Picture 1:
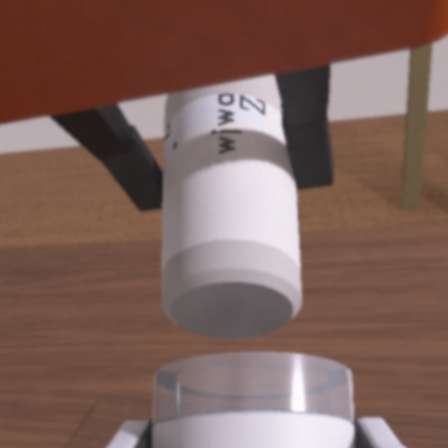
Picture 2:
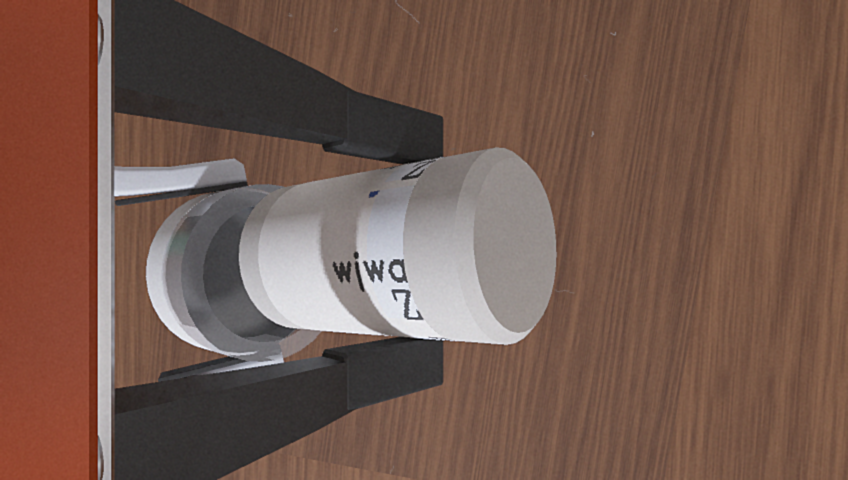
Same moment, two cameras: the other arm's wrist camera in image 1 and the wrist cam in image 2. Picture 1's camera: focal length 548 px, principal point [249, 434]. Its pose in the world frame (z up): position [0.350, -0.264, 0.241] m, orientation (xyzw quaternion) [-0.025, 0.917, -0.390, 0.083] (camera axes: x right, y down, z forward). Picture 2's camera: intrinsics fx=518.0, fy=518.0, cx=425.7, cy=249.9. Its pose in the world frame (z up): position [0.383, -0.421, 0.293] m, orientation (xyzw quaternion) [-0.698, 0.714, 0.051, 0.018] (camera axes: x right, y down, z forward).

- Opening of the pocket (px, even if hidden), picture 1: [252, 379]
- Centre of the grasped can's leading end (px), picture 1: [232, 313]
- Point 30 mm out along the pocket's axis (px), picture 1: [251, 261]
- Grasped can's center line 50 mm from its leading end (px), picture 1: [228, 140]
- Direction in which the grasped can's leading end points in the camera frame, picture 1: [0.03, 0.97, -0.25]
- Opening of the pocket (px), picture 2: [272, 272]
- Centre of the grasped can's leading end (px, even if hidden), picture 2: [297, 257]
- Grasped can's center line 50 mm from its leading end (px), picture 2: [473, 247]
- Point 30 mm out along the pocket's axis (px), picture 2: [340, 276]
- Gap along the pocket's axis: 16 mm
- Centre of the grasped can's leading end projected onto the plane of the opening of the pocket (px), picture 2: [263, 256]
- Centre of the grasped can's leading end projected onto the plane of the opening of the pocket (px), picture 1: [232, 378]

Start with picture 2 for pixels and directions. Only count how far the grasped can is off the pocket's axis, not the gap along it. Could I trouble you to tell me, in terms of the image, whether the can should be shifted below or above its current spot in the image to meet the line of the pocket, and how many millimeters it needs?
Below, 4 mm

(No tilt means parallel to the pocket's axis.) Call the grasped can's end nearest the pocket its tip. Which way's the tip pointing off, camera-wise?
Toward the camera.

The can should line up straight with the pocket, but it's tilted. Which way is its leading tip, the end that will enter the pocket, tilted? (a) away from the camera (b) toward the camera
b

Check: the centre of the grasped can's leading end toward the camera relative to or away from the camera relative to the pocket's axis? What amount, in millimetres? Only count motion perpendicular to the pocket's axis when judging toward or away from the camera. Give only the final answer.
Toward, 3 mm

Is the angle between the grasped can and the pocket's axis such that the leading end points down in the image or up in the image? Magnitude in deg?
Down, 3°

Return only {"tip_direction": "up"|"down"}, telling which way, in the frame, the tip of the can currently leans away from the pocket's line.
{"tip_direction": "down"}

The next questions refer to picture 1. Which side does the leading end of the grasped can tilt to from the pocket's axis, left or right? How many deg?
Right, 1°
